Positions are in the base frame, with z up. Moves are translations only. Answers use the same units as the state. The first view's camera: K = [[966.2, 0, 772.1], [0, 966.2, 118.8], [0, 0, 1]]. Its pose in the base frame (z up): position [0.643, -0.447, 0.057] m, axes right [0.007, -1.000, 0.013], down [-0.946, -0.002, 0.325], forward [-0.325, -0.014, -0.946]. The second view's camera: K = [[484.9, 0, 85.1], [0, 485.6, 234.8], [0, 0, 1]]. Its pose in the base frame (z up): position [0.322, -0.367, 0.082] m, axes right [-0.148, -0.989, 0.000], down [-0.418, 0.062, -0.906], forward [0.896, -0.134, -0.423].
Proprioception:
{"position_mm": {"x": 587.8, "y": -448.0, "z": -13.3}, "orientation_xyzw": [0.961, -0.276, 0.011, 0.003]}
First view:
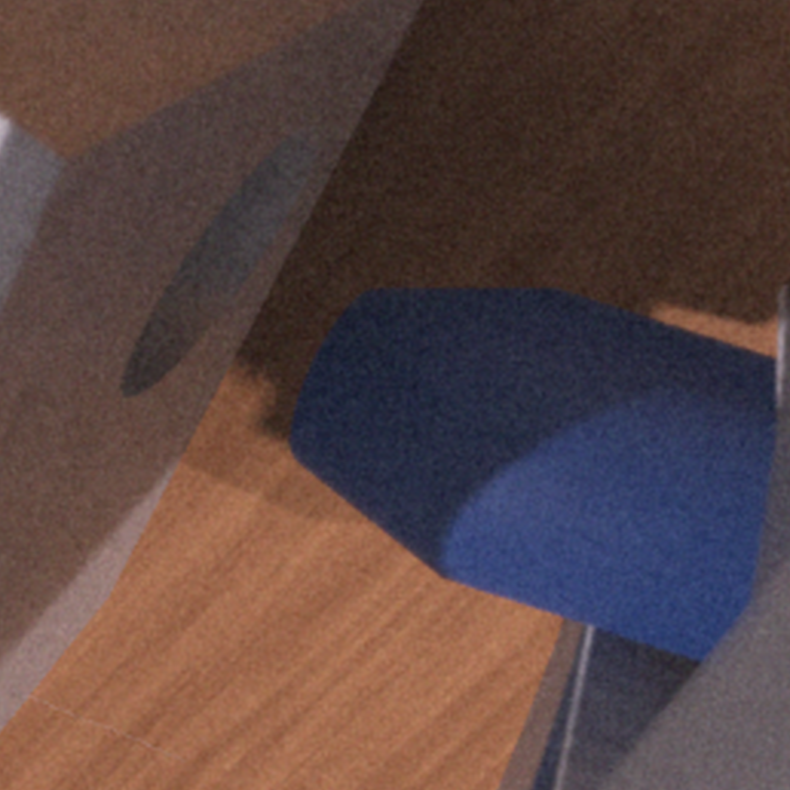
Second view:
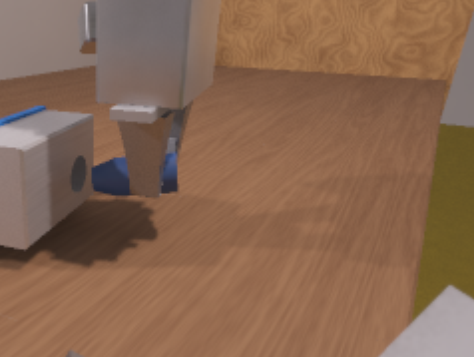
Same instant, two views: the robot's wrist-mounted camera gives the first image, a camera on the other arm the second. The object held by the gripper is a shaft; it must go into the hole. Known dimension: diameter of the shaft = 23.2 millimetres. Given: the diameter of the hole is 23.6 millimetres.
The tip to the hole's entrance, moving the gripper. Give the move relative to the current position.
{"x": 10.5, "y": 7.3, "z": -0.3}
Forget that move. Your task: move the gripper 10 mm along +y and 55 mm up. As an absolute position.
{"x": 587.8, "y": -438.0, "z": 41.7}
